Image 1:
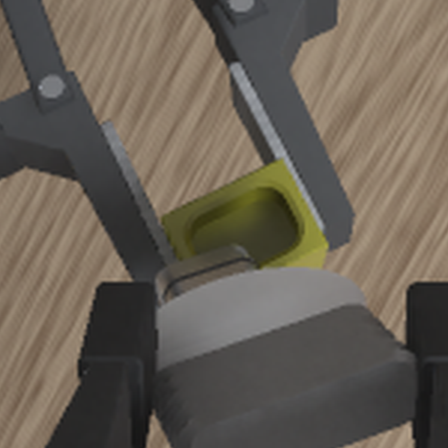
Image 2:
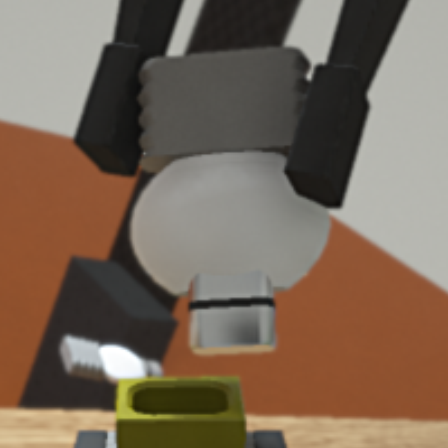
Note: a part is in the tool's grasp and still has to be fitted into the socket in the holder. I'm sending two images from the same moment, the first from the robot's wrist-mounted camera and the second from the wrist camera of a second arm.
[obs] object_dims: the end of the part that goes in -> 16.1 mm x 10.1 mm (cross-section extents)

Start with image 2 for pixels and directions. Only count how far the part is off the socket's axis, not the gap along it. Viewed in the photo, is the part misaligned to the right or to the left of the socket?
Right
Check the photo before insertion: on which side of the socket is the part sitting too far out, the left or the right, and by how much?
The right, 9.9 mm
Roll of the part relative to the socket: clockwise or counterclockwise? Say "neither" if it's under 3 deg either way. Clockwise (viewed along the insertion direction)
Clockwise
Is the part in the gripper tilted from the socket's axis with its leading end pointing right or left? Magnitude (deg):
Right, 3 deg
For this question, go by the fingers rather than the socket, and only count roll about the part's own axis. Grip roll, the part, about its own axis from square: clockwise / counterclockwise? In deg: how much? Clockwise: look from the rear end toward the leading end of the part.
Counterclockwise, 14 deg
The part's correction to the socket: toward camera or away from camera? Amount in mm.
Toward camera, 6.5 mm.
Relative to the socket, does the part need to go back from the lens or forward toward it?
Forward toward the lens, 6.5 mm.
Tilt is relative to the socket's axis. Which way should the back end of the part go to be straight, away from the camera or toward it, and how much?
Toward the camera, 33 degrees.
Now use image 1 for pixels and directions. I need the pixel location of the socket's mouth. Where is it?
[244, 230]
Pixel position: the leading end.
[204, 281]
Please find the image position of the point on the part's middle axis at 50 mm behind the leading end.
[293, 405]
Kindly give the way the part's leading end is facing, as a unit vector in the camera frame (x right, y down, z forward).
[-0.20, -0.20, 0.96]
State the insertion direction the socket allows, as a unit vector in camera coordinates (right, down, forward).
[0.06, 0.30, 0.95]
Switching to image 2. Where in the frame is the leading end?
[233, 350]
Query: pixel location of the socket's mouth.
[179, 396]
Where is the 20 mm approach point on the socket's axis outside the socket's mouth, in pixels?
[179, 296]
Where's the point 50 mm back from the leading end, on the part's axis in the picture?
[224, 94]
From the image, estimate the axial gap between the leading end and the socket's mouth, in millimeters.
6.7 mm
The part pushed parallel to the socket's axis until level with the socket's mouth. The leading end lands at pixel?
[232, 381]
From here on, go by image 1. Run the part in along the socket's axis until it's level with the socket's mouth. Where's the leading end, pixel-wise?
[205, 288]
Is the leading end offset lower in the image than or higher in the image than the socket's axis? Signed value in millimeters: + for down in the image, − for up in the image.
+9.8
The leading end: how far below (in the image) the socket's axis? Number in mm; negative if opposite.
+9.8
